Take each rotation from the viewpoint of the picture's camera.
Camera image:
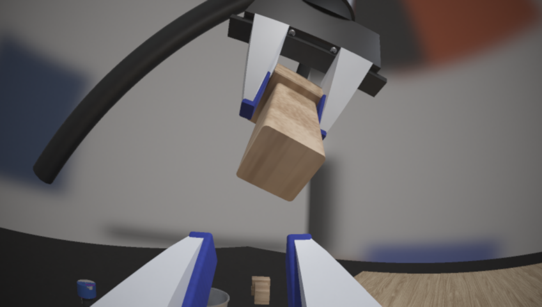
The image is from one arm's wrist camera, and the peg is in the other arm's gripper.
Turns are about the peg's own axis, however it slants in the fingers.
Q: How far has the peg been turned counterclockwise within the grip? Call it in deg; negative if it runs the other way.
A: -8
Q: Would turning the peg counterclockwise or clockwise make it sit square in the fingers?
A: Counterclockwise
